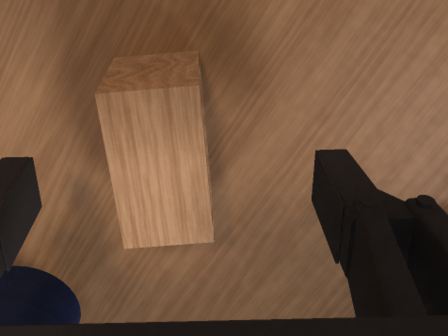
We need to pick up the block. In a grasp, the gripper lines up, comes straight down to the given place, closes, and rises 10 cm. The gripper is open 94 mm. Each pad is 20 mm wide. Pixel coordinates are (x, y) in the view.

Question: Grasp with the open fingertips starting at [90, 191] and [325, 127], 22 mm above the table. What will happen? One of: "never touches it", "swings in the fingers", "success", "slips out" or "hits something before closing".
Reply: success
